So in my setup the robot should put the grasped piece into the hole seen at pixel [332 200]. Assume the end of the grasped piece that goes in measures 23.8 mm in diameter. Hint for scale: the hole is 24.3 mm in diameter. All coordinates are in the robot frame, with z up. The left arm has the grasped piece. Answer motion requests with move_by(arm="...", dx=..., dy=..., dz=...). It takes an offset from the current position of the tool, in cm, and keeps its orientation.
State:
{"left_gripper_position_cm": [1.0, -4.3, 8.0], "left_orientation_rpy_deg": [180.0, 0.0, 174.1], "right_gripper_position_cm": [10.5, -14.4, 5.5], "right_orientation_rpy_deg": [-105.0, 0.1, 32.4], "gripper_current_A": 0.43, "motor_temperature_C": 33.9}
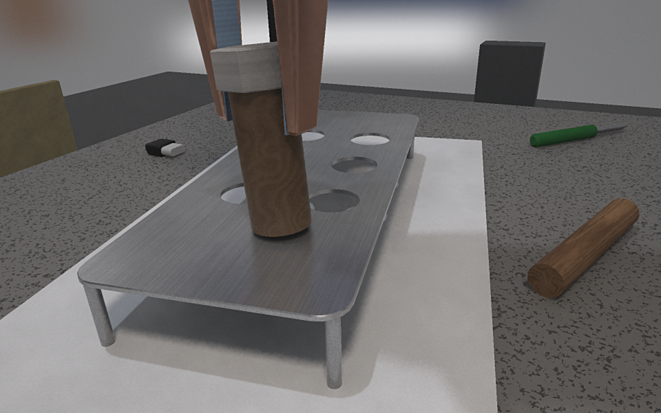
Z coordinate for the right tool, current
5.5 cm
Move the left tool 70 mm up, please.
move_by(arm="left", dx=0.0, dy=0.0, dz=7.0)
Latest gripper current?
0.43 A
